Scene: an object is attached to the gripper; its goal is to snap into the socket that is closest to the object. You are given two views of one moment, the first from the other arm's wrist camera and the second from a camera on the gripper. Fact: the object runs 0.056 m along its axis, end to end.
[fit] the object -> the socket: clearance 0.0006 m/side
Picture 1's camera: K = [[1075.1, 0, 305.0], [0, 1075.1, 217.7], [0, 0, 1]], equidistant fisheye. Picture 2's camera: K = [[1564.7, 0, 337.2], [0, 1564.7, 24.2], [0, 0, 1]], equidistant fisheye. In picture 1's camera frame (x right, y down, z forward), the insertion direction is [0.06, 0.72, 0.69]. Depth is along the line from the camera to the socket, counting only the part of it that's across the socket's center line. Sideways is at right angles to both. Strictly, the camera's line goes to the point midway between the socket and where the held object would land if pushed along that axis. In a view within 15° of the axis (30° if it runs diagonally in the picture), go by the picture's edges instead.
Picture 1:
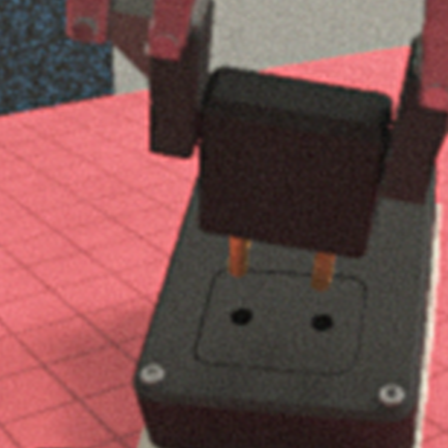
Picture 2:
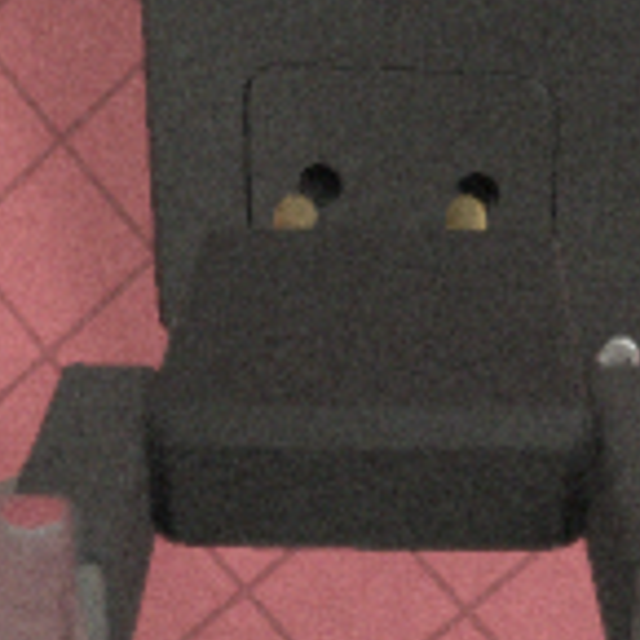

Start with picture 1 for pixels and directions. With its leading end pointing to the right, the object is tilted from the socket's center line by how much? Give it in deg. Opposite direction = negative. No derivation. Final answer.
-7.9

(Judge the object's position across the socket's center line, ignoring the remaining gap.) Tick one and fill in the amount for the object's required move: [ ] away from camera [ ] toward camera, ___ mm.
Toward camera, 1.9 mm

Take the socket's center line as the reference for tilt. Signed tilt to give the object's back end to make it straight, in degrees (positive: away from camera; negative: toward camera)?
+4.8°

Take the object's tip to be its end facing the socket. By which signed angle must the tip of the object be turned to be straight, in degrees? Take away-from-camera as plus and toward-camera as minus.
-4.8°

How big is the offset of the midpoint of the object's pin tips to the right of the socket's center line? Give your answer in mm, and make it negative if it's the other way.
0.5

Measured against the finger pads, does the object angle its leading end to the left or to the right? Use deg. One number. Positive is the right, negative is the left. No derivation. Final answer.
1.4
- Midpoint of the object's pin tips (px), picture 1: (279, 278)
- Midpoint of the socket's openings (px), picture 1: (281, 319)
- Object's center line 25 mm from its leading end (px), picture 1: (287, 204)
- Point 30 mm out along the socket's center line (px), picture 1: (271, 228)
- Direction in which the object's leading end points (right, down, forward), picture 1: [-0.09, 0.67, 0.74]
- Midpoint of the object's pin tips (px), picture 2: (380, 212)
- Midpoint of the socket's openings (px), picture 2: (398, 190)
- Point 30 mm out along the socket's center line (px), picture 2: (350, 293)
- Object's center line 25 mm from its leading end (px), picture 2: (375, 318)
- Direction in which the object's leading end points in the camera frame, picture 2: [0.04, -0.30, 0.95]
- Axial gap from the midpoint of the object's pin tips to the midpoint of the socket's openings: 12.2 mm
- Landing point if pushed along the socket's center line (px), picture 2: (398, 174)
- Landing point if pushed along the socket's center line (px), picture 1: (283, 313)
